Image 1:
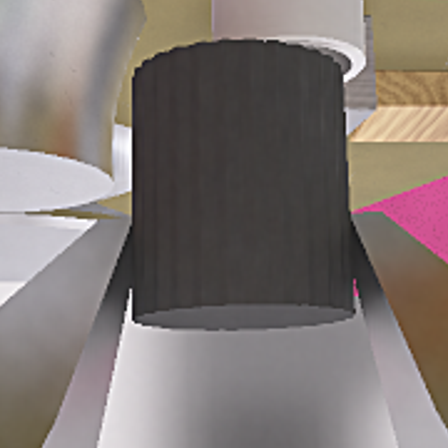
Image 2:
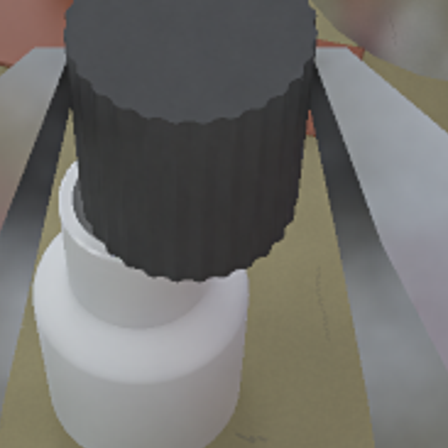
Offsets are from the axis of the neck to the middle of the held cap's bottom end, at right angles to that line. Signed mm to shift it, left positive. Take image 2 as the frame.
6.8 mm
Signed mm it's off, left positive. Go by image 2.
-6.8 mm
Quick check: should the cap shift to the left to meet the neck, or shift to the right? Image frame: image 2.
It should shift to the left.
